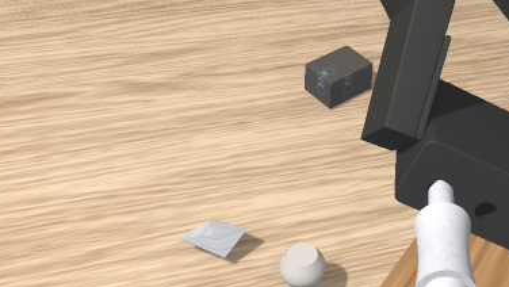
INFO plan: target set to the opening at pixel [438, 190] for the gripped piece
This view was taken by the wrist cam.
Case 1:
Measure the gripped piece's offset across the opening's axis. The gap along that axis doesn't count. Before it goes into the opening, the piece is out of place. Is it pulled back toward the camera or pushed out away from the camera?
Pulled back
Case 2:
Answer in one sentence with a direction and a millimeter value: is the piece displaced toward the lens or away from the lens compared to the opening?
It is displaced 20.0 mm toward the lens.
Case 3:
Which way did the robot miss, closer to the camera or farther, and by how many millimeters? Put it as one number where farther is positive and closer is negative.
-20.0 mm
